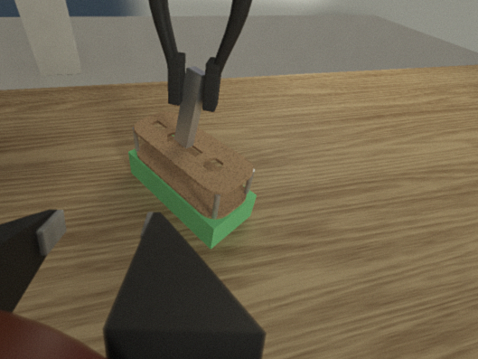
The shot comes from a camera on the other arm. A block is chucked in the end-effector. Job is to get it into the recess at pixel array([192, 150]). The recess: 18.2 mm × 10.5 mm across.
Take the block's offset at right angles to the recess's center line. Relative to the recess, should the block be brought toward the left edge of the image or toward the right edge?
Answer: It should be brought toward the right edge.
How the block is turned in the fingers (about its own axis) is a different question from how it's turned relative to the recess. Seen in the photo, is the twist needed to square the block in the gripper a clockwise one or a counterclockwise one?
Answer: It's a counterclockwise twist.
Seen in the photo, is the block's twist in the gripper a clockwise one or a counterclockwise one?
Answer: It's a clockwise twist.
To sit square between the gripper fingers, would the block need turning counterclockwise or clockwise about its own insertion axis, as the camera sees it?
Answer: Counterclockwise
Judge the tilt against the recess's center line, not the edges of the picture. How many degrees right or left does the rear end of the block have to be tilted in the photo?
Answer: 8° left.
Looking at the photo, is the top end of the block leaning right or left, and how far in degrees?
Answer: Right, 8°
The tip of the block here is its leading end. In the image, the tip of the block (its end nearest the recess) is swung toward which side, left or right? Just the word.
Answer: left
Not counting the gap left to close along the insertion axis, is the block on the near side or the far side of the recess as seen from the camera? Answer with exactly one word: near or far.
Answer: far
